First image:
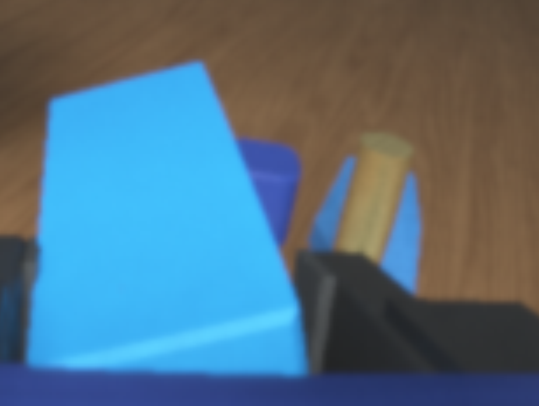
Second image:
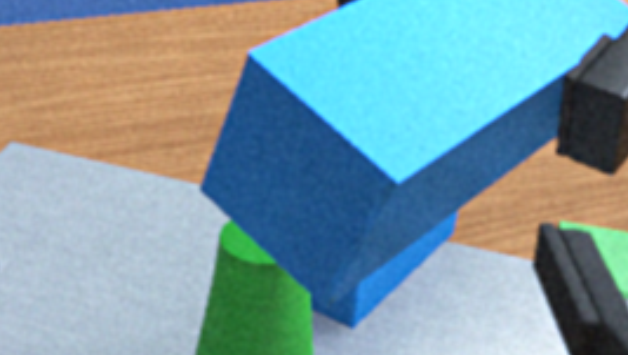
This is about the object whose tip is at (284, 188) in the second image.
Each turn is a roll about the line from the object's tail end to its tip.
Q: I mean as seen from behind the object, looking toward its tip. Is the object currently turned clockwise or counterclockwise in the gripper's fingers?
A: Counterclockwise
